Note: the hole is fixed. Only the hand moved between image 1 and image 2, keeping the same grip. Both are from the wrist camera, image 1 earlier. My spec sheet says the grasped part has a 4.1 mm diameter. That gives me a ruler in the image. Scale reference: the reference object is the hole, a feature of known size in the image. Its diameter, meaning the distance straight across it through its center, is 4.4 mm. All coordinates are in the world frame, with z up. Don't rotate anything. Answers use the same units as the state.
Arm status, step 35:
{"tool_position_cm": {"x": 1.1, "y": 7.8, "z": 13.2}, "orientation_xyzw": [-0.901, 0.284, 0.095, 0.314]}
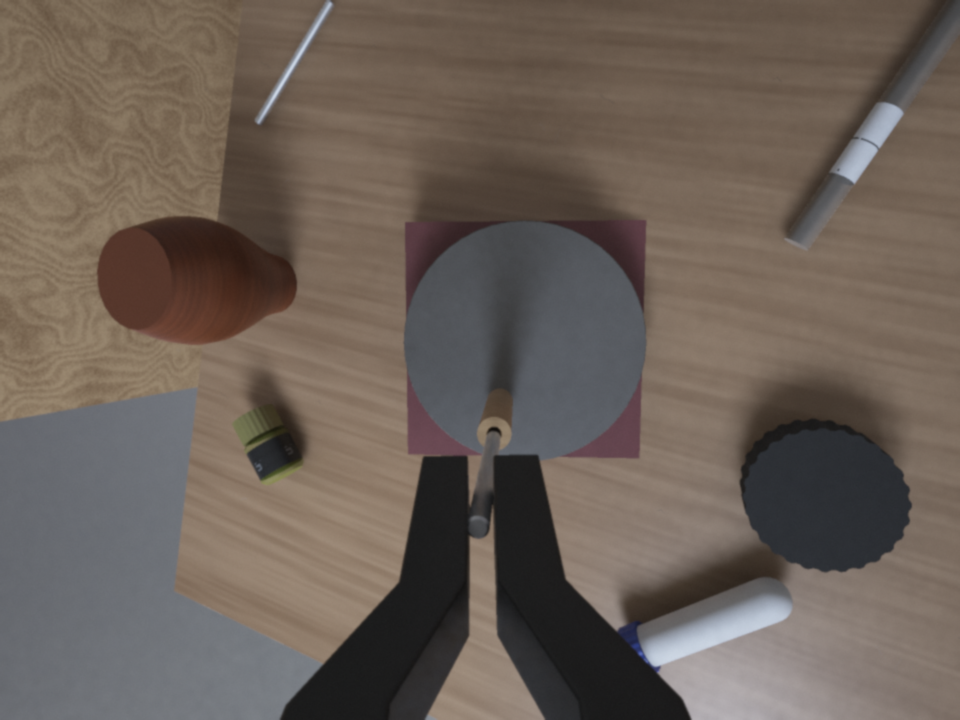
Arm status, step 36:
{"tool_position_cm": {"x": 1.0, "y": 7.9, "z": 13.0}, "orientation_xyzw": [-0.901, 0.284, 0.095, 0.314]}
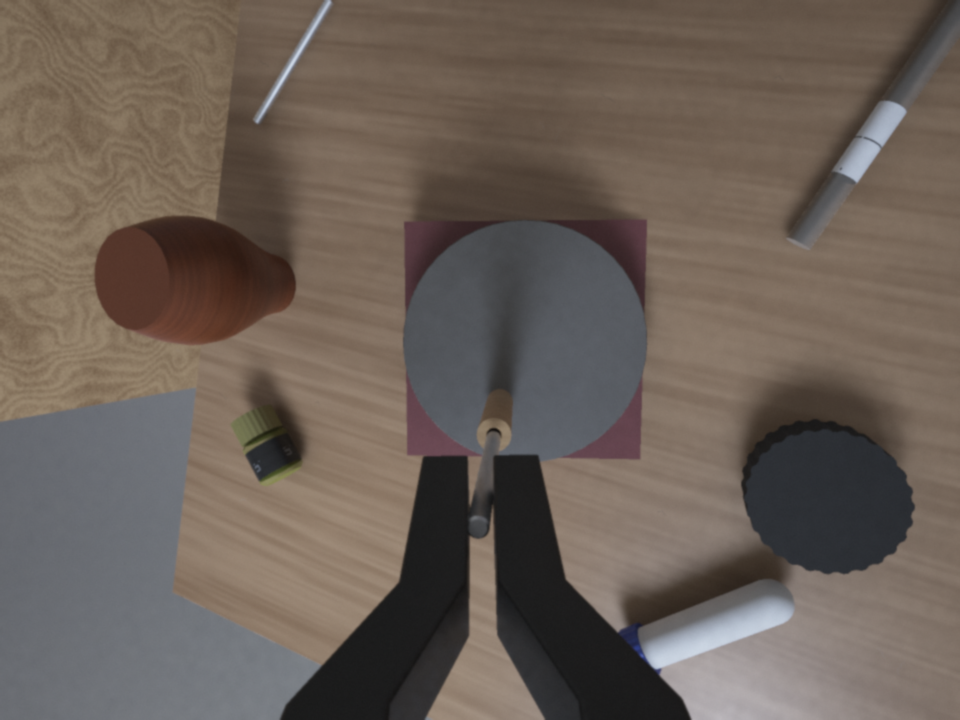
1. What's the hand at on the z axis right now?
13.0
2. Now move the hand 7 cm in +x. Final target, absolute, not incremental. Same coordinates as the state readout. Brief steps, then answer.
Now at {"x": 1.0, "y": 7.9, "z": 13.0}
Move by {"x": 7.0, "y": 0.0, "z": 0.0}
x: 1.0 + 7.0 = 8.0
y: 7.9 + 0.0 = 7.9
z: 13.0 + 0.0 = 13.0
=> {"x": 8.0, "y": 7.9, "z": 13.0}
